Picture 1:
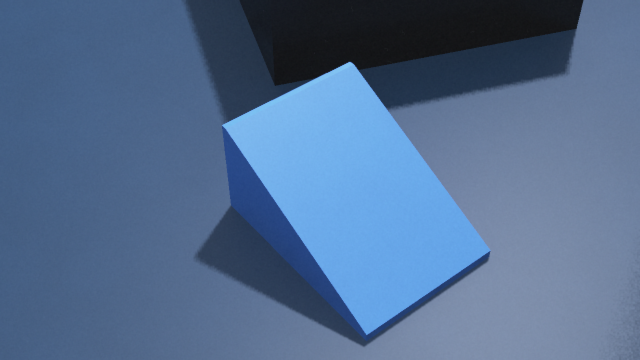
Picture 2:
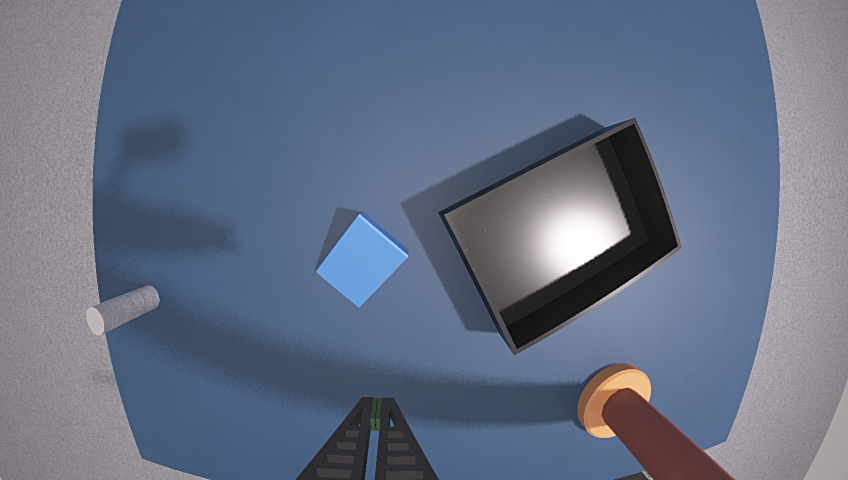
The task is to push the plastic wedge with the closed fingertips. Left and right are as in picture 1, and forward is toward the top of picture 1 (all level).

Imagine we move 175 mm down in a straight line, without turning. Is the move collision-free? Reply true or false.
true
